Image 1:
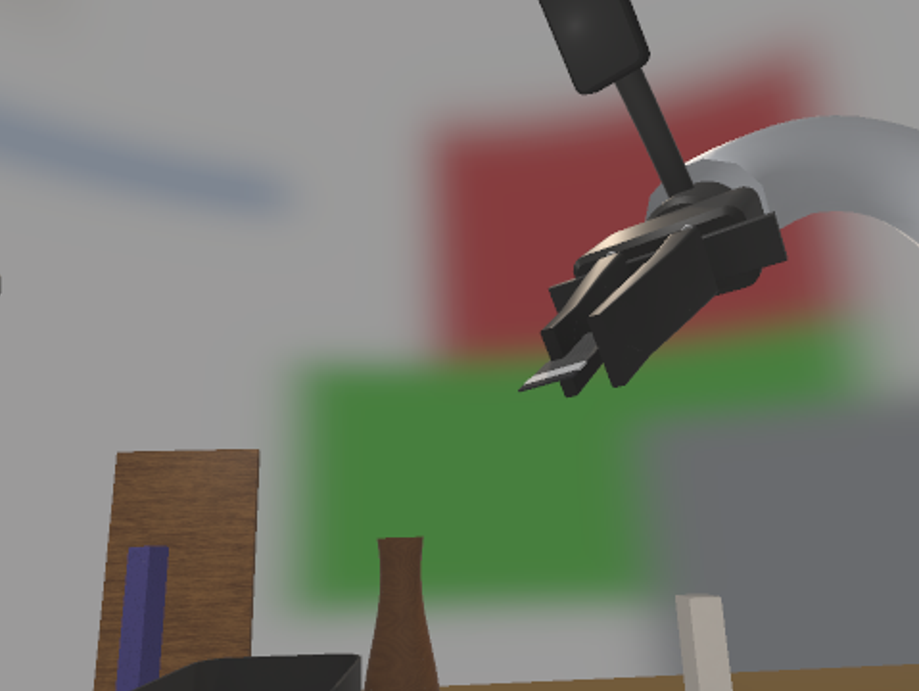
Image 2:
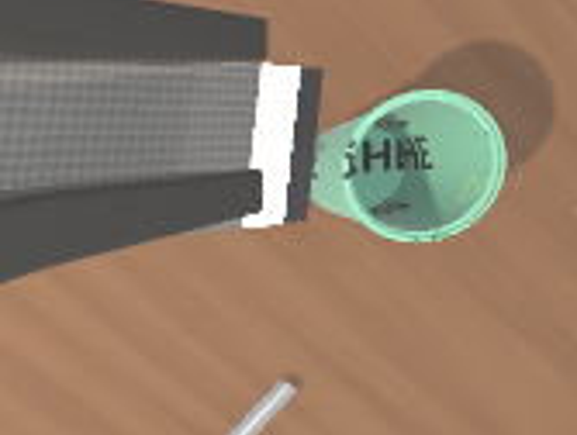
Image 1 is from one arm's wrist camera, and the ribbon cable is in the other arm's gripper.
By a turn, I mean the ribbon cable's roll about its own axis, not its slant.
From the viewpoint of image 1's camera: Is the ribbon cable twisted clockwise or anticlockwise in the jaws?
Anticlockwise
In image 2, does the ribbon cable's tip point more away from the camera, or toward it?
Away
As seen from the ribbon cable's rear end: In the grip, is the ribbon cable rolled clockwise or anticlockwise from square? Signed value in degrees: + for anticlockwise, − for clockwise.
-3
